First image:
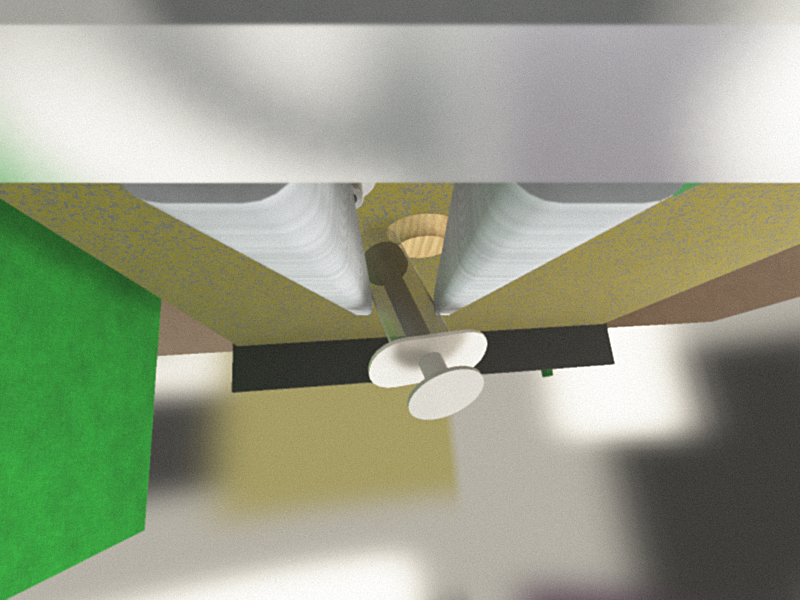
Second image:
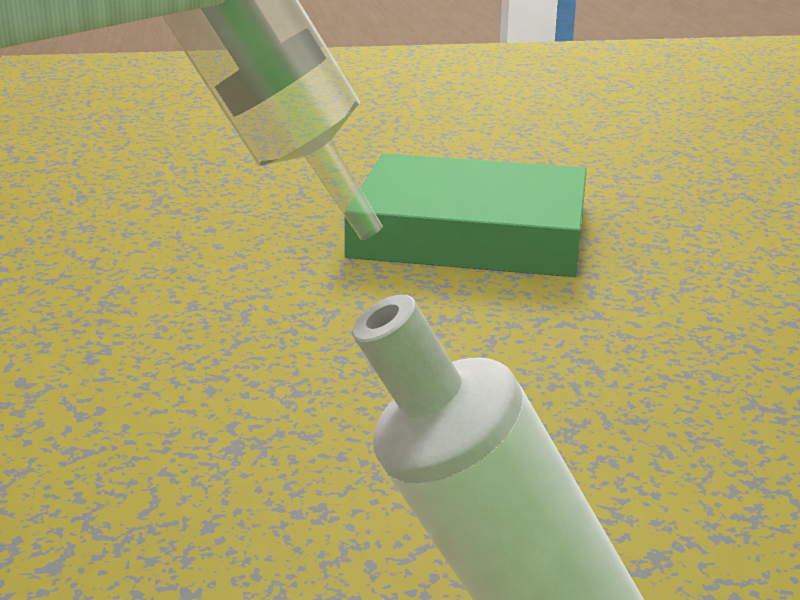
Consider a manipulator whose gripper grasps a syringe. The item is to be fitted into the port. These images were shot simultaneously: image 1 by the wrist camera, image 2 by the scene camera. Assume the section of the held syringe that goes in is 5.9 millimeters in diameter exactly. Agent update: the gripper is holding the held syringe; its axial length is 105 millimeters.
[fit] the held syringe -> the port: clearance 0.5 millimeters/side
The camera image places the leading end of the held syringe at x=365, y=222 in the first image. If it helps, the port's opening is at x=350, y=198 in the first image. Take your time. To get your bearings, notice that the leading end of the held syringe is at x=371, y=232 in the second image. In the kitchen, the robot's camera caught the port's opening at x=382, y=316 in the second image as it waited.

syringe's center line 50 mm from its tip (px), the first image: x=395, y=287
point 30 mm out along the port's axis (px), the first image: x=352, y=234
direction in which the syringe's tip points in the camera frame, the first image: [-0.31, -0.67, 0.68]
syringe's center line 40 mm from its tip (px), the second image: x=251, y=42
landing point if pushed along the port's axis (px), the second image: x=403, y=285
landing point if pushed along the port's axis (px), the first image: x=364, y=208
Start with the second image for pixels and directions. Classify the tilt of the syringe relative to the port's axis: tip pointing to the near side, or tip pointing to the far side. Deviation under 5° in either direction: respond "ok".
near side
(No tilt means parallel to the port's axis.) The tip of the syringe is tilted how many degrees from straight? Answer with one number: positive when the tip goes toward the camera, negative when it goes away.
+11°
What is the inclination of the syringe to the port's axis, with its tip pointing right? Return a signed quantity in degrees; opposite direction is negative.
+1
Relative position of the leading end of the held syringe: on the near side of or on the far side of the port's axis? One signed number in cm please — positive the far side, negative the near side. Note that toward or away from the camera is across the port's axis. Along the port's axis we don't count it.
+0.6
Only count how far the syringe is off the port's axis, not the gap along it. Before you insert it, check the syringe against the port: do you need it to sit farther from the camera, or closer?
Closer
